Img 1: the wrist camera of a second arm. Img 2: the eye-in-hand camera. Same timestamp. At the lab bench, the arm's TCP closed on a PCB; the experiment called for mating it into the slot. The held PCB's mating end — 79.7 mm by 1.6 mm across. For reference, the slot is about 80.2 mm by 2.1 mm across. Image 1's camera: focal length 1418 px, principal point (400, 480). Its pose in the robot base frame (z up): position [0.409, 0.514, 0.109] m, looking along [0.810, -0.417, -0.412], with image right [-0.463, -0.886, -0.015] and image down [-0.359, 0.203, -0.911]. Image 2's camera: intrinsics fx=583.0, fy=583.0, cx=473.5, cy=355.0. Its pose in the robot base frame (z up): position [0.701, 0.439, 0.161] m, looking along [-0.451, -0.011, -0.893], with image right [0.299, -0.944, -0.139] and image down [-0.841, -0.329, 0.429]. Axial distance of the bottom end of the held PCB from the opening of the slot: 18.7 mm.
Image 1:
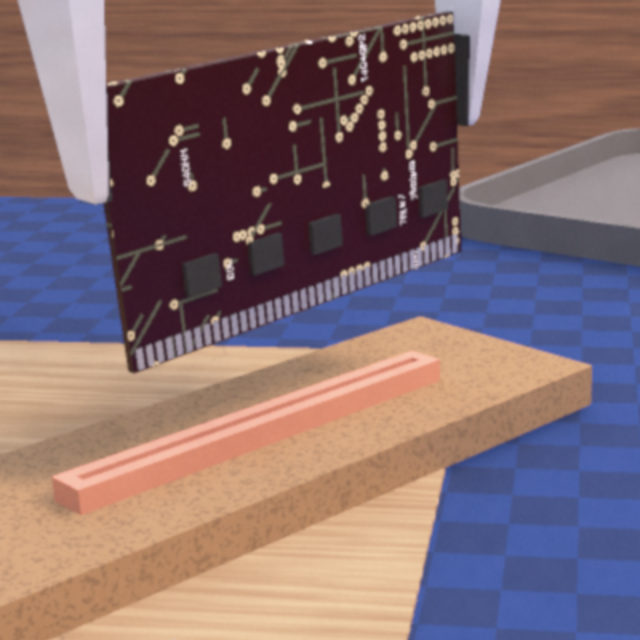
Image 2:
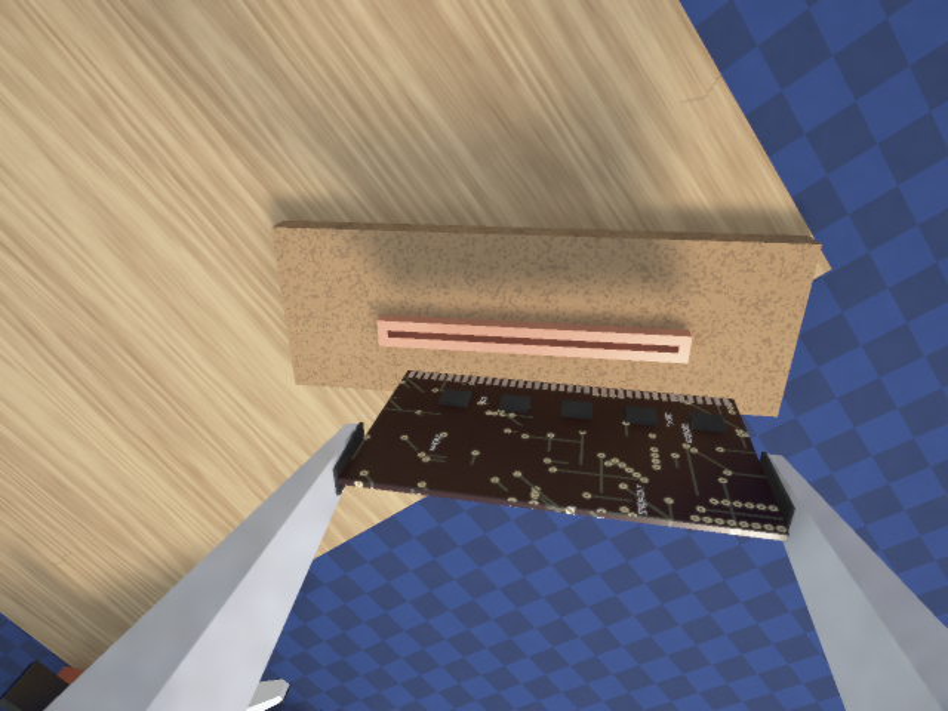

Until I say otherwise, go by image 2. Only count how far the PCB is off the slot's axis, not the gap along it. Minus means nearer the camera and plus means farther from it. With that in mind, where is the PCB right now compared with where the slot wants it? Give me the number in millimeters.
+3 mm

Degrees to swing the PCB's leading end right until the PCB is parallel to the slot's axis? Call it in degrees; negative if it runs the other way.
-3
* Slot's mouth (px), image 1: (264, 412)
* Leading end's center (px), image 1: (310, 306)
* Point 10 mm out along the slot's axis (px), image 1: (261, 361)
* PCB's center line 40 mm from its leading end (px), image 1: (291, 82)
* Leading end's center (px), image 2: (562, 386)
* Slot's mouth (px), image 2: (528, 341)
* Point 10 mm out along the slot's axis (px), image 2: (526, 357)
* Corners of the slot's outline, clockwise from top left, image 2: (391, 330), (674, 345), (673, 353), (392, 337)
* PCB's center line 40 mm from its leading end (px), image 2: (550, 487)
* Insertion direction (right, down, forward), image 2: [0.14, -0.43, 0.89]
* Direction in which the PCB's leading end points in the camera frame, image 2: [0.19, -0.43, 0.88]
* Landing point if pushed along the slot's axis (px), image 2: (563, 354)
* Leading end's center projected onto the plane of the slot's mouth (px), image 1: (314, 402)
